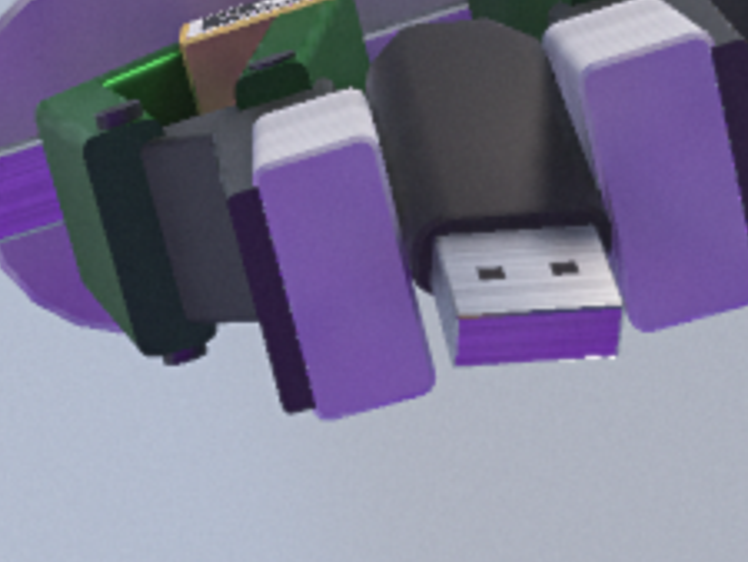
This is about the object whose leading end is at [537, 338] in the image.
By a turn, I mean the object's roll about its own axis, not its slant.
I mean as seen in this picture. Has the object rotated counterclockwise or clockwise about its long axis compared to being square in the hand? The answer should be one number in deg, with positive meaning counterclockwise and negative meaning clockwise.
-15

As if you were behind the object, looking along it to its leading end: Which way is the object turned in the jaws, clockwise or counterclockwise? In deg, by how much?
15 degrees counterclockwise
